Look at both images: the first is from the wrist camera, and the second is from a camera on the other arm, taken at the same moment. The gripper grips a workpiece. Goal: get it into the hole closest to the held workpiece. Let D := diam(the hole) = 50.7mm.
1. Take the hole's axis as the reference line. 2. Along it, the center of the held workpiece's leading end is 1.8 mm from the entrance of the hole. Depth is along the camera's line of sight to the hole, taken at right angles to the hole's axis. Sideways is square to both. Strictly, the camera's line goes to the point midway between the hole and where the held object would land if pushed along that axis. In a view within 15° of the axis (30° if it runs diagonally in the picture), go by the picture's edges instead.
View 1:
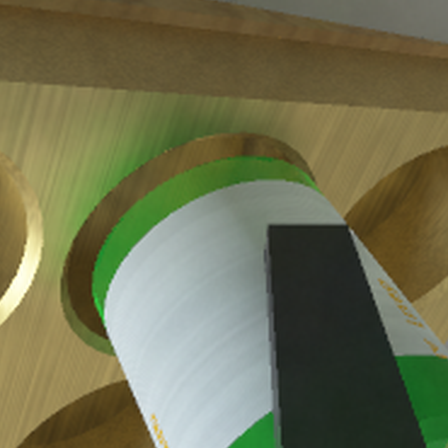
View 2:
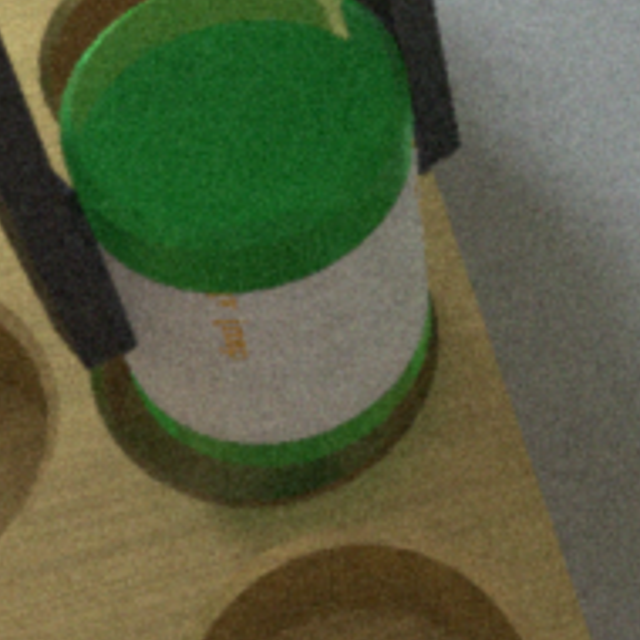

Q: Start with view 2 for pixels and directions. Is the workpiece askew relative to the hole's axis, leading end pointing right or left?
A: right
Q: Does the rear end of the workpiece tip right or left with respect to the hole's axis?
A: left
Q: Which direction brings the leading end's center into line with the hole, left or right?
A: left
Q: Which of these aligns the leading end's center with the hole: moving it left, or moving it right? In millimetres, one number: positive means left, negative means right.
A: 2.6
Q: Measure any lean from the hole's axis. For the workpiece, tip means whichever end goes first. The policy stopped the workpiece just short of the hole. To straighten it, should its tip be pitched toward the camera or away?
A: Its tip should be pitched away from the camera.
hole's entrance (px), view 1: (196, 254)
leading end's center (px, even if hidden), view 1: (207, 249)
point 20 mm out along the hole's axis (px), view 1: (247, 326)
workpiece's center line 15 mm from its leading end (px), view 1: (241, 306)
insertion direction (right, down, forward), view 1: [-0.43, -0.58, 0.69]
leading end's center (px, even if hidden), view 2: (281, 333)
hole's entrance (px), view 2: (265, 339)
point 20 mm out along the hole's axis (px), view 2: (258, 272)
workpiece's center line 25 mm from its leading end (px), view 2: (263, 242)
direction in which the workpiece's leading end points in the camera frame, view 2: [0.03, 0.71, 0.70]
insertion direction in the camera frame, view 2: [-0.04, 0.68, 0.73]
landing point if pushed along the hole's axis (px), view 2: (282, 338)
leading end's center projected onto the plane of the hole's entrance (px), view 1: (203, 244)
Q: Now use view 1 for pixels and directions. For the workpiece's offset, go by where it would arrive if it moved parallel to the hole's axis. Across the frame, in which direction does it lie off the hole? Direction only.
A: right
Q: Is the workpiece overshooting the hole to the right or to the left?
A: right
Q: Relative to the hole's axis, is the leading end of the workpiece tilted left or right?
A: right
